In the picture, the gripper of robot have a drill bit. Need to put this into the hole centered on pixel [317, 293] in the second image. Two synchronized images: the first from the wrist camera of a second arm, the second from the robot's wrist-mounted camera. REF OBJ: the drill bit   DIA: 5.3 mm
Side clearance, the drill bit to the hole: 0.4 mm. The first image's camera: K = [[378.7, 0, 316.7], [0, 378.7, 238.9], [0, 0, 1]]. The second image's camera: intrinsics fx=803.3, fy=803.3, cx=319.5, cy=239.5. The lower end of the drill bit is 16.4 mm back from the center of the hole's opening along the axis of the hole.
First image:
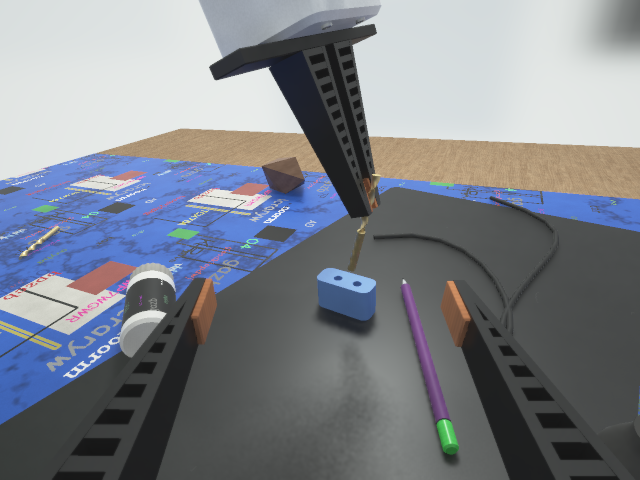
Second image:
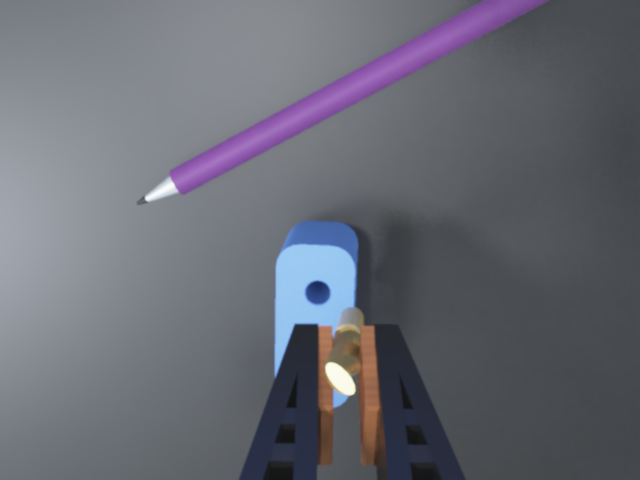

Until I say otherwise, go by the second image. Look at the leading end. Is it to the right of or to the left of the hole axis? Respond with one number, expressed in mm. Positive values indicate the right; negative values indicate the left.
+8.6

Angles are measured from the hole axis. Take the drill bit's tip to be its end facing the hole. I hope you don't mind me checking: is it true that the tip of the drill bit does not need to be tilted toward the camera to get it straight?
No

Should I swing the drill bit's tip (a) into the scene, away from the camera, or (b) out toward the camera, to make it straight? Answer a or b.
b
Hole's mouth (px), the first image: (357, 283)
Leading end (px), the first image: (351, 269)
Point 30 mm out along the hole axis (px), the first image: (356, 245)
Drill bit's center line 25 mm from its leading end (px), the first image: (359, 238)
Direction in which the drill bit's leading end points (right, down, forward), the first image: [-0.15, 0.81, 0.57]
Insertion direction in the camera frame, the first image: [0.05, 0.89, 0.46]
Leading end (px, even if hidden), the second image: (351, 318)
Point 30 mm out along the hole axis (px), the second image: (306, 340)
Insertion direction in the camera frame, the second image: [0.08, -0.26, 0.96]
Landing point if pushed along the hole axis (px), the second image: (354, 294)
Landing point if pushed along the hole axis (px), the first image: (351, 290)

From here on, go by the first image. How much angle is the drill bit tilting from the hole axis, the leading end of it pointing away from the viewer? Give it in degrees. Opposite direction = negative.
+6.9
